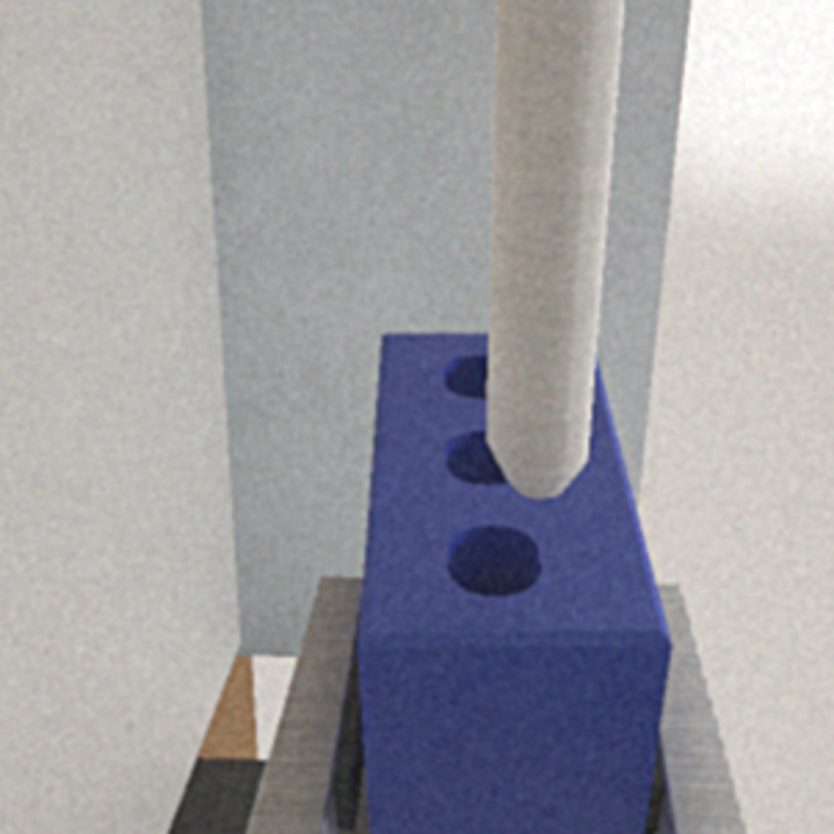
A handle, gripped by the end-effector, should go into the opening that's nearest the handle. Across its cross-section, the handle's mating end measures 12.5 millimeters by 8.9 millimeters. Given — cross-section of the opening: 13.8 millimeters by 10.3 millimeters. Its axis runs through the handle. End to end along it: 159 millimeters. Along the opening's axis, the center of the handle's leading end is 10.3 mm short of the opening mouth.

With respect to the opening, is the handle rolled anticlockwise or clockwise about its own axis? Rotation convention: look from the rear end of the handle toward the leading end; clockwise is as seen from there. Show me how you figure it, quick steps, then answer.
Across its leading end, its midline runs from (511, 484) to (557, 475)
Matched to the opening, that would run from (509, 479) to (560, 479)
So it's rolled about 21° anticlockwise
So: Anticlockwise

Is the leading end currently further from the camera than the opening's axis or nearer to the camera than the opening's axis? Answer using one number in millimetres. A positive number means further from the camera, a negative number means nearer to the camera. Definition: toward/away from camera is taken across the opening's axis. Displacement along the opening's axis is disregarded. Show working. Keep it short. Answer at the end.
Leading end at (534, 479), opening at (494, 559)
Gap along the axis ≈ 10.3 mm
Pushed straight in, it lands at (530, 559)
Its miss has a component of 1.4 px further from the camera
Scale that way ≈ 5.15 px/mm
Offset = 1.4 / 5.15 = 0.3 mm
So: 0.3

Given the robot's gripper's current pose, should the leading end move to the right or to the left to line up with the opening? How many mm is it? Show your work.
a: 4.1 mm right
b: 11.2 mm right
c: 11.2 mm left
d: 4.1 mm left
Leading end at (534, 479), opening at (494, 559)
Gap along the axis ≈ 10.3 mm
Pushed straight in, it lands at (530, 559)
Its miss has a component of 36.9 px to the right
Scale that way ≈ 8.97 px/mm
Offset = 36.9 / 8.97 = 4.1 mm
So: d
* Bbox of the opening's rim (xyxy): [447, 525, 541, 596]
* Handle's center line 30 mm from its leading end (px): (549, 193)
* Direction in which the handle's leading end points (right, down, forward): [-0.02, 0.79, 0.61]
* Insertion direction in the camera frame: [-0.02, 0.79, 0.61]
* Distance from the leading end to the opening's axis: 4.1 mm
